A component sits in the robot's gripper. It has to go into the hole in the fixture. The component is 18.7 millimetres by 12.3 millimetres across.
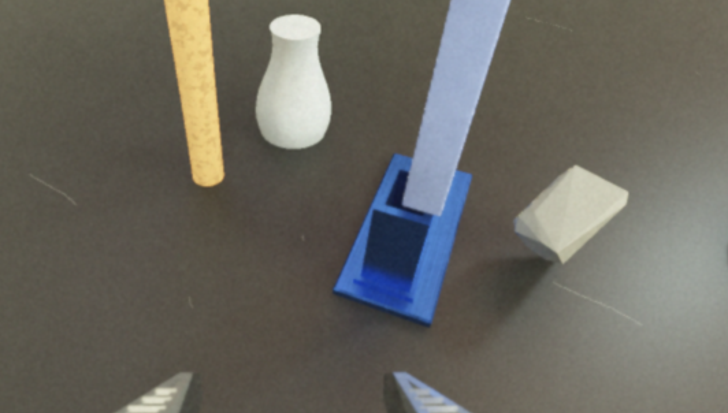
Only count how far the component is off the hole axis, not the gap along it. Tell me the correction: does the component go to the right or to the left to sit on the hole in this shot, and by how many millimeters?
To the left, 5.2 millimeters
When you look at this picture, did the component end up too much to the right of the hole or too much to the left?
right
